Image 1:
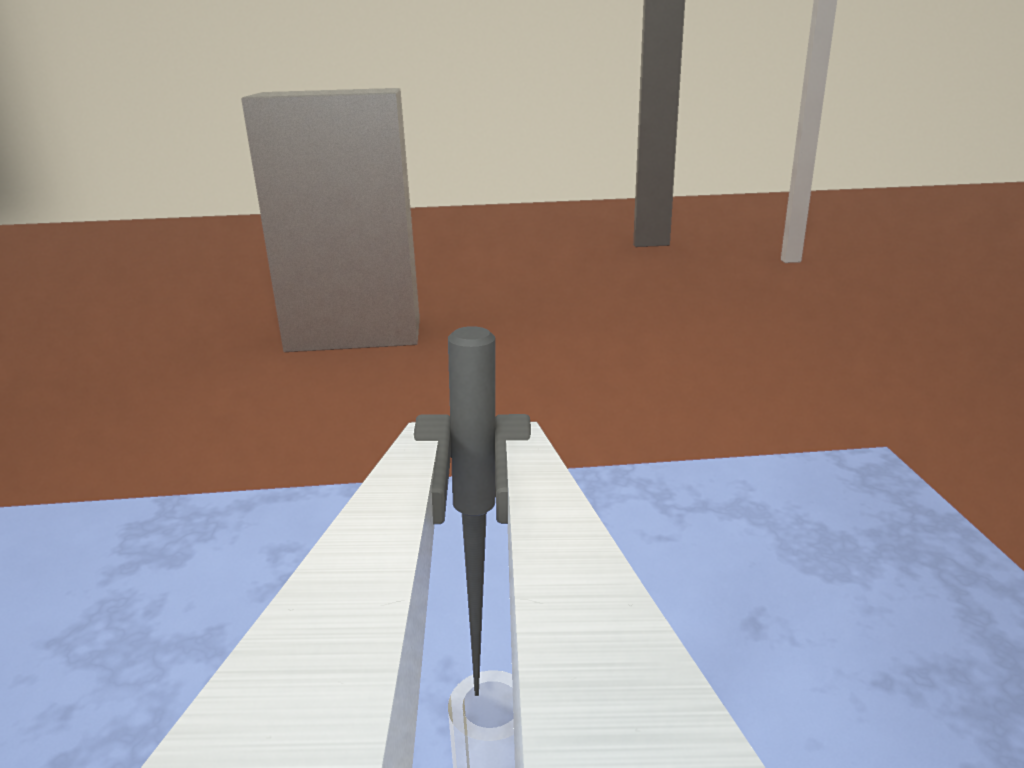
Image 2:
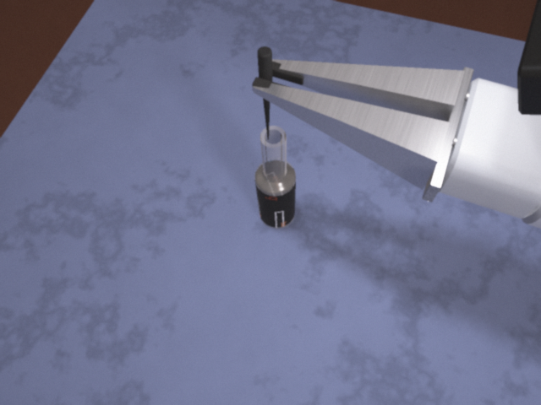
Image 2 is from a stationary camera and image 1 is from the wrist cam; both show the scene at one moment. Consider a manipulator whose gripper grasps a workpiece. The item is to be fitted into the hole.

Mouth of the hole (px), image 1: (491, 703)
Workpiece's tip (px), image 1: (476, 694)
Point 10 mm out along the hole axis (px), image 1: (489, 671)
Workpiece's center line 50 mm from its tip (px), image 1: (474, 516)
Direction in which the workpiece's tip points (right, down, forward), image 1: [-0.01, 0.91, 0.41]
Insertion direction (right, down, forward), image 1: [0.02, 0.91, 0.41]
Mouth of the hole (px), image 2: (273, 136)
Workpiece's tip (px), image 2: (268, 138)
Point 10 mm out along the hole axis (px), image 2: (272, 129)
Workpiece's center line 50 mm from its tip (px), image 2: (266, 95)
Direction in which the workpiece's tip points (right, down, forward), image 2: [0.02, 0.46, 0.89]
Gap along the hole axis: 0.2 mm
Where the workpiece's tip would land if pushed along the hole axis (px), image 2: (268, 139)
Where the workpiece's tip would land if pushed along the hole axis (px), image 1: (476, 694)

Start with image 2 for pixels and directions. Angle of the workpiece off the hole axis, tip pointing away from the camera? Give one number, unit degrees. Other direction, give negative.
-2

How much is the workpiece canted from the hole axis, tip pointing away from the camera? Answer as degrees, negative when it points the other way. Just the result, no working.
-2

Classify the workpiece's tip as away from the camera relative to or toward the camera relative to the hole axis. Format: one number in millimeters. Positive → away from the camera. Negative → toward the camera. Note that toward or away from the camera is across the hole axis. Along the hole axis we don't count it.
-1.9

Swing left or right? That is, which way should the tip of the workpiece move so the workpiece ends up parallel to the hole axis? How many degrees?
Right, 1°

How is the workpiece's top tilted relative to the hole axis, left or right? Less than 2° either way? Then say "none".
none

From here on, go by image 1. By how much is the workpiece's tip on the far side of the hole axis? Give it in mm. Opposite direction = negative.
2.9
